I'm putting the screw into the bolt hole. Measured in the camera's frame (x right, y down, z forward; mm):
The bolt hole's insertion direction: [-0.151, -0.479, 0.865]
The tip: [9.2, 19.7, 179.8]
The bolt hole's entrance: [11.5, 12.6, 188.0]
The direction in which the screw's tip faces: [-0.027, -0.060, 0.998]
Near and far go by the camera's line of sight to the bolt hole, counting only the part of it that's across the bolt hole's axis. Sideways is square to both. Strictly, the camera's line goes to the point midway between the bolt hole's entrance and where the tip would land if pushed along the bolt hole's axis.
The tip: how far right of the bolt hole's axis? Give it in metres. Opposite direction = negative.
-0.0044

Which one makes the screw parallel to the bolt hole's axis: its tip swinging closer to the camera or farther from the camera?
closer

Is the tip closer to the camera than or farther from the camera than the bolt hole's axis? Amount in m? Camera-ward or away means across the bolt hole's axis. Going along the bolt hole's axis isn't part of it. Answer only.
farther, 0.0010 m
